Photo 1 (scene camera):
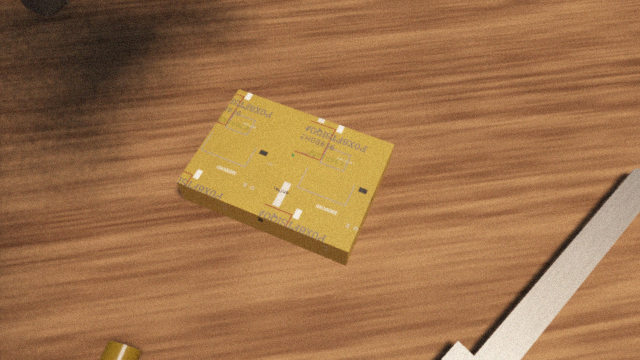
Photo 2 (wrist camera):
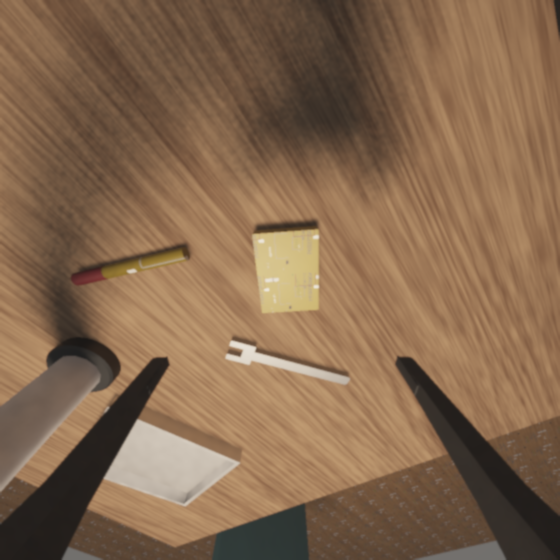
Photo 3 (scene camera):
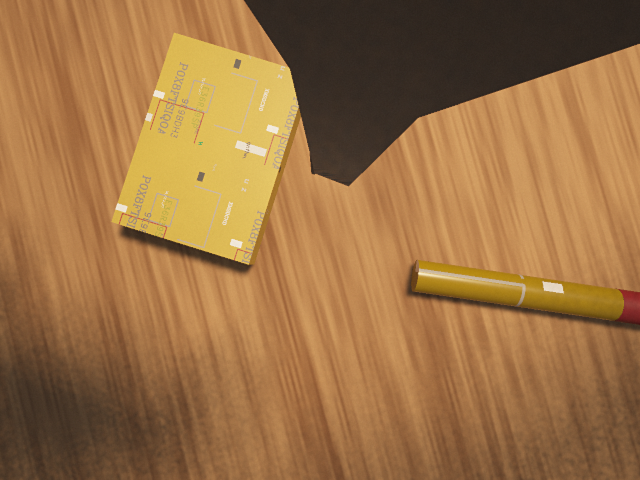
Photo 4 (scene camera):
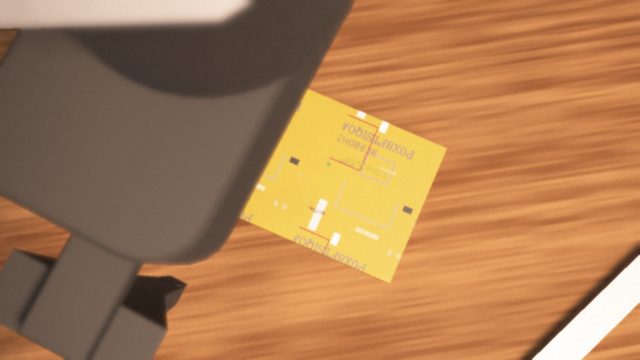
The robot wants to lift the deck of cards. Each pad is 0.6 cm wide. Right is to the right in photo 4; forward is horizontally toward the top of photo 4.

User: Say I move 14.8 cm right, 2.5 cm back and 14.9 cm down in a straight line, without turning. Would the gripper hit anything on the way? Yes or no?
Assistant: No
